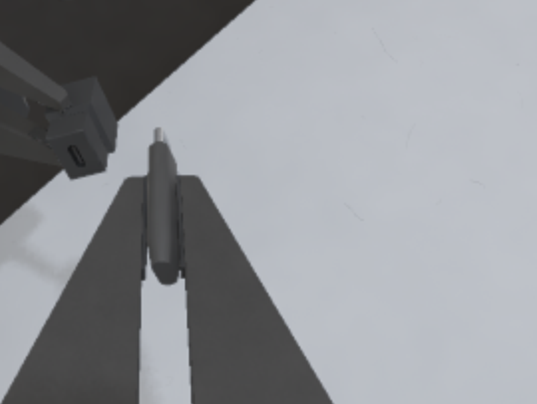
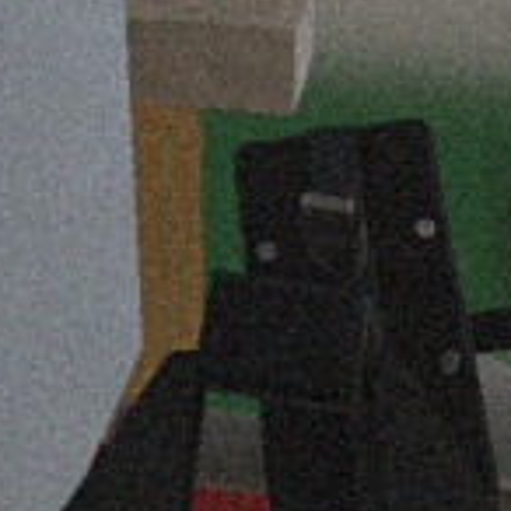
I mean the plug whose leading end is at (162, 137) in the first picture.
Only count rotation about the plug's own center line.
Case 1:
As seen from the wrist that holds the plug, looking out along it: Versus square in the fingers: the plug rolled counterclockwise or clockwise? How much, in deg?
counterclockwise, 19°

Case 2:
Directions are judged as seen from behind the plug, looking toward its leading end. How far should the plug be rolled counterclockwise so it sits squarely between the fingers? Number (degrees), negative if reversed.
-19

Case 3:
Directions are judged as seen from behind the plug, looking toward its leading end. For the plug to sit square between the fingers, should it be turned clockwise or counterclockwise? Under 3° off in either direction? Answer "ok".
clockwise
